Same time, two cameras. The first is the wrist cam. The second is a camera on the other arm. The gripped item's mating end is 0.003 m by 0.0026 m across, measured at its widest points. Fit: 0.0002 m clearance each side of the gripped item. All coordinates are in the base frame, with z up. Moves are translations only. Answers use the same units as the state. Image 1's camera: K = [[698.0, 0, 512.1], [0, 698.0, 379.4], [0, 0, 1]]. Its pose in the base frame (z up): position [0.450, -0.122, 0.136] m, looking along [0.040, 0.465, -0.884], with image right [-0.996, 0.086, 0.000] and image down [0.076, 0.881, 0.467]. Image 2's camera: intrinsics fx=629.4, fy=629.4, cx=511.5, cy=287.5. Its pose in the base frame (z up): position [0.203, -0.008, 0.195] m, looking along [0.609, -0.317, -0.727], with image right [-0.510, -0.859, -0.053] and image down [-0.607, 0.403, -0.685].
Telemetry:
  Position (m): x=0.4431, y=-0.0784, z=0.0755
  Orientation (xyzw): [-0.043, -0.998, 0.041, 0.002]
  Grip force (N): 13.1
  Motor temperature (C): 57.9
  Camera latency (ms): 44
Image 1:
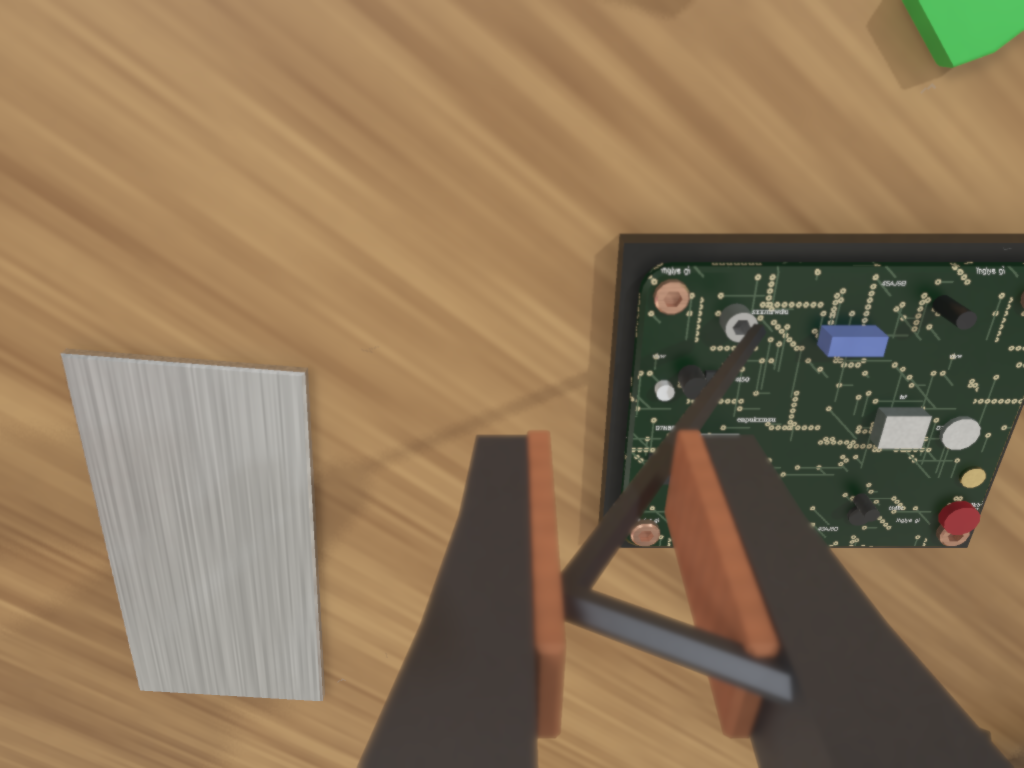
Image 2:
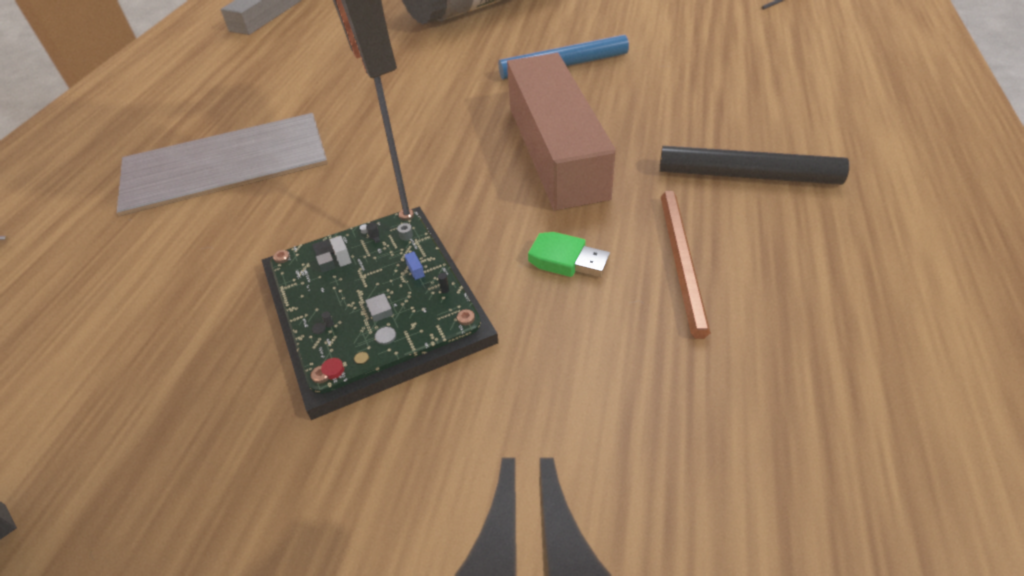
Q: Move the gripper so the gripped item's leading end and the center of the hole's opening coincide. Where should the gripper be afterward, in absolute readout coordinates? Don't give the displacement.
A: x=0.4438, y=-0.0761, z=0.0687
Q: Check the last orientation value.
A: [-0.043, -0.998, 0.041, 0.002]
